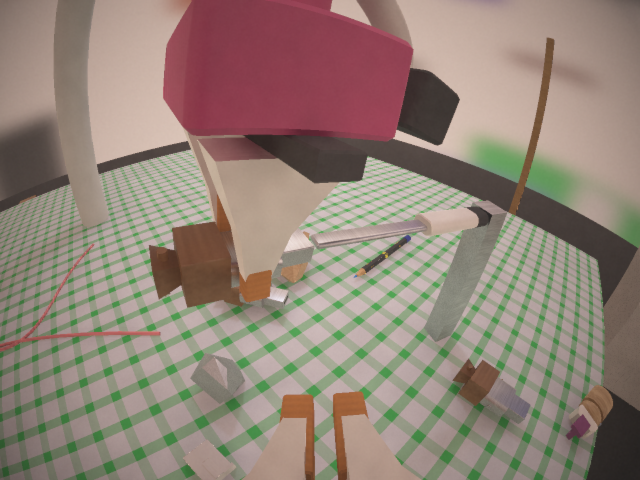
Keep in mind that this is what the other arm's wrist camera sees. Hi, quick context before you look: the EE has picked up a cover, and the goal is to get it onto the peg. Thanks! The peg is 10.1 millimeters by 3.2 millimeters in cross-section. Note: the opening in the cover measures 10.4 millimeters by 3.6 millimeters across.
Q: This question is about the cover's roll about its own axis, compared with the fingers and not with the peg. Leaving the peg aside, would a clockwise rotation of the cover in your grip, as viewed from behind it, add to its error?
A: Yes
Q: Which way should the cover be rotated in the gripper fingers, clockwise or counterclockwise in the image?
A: Counterclockwise
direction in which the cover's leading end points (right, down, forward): [0.85, -0.16, 0.51]
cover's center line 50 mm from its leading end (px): (193, 264)
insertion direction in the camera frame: [0.94, -0.15, 0.32]
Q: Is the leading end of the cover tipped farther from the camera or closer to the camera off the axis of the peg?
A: farther
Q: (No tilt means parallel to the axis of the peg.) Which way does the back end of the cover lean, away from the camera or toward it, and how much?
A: Toward the camera, 12.1 degrees.
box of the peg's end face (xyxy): [310, 236, 316, 247]
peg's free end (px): (313, 242)
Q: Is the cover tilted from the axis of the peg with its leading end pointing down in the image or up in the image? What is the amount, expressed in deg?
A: up, 1.4 deg
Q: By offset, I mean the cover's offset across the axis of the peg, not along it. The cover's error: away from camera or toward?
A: Away from the camera.
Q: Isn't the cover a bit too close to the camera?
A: No
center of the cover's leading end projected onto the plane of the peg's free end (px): (311, 242)
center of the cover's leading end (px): (304, 243)
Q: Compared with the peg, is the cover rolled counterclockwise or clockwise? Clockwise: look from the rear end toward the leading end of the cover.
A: clockwise
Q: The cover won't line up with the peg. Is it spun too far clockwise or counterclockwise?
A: It's spun 6.4° too far clockwise.
